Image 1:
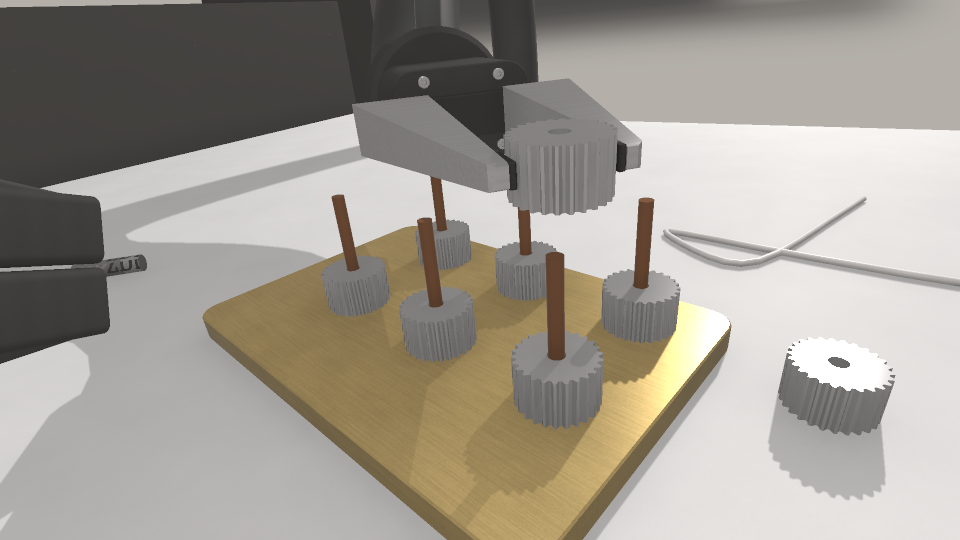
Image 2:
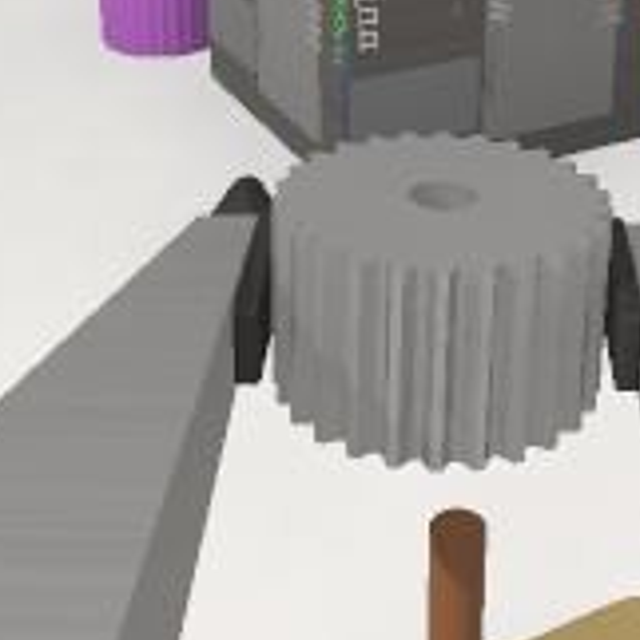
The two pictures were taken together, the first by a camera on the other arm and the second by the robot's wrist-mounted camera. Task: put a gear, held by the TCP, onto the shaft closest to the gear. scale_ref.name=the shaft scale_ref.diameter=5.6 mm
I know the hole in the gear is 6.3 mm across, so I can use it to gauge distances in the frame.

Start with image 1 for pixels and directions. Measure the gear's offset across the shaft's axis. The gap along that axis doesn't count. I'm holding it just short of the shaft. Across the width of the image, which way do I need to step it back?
To the left.
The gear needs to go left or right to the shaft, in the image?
Left
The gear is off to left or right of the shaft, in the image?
Right
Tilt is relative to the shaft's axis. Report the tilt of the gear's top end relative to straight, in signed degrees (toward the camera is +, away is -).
+2.8°
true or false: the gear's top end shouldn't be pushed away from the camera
false
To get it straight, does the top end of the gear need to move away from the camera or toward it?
Away
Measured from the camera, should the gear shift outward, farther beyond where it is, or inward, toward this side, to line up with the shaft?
Inward
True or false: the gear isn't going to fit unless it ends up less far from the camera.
True
